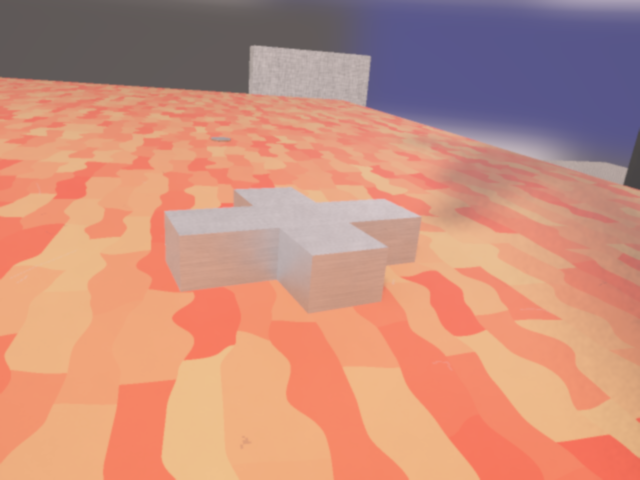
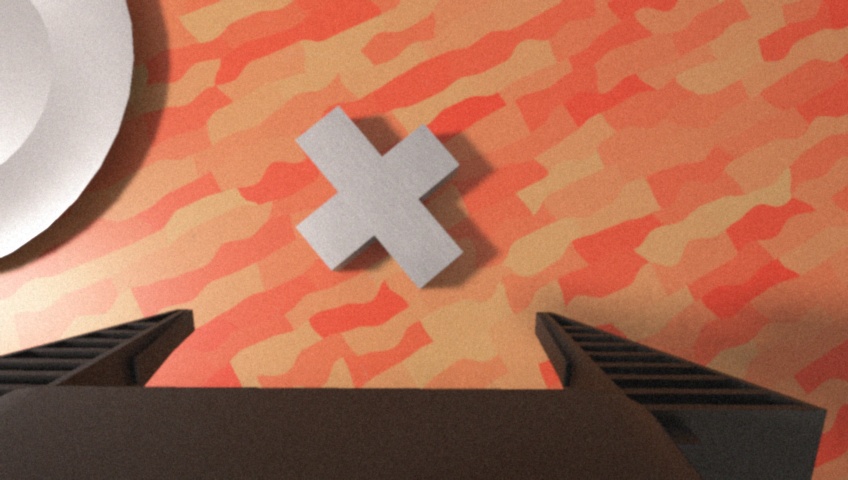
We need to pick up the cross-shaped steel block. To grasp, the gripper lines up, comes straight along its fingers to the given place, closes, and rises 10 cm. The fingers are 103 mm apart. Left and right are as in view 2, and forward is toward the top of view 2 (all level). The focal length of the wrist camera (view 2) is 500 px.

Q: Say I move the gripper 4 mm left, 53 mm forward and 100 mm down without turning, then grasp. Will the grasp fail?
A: Yes.
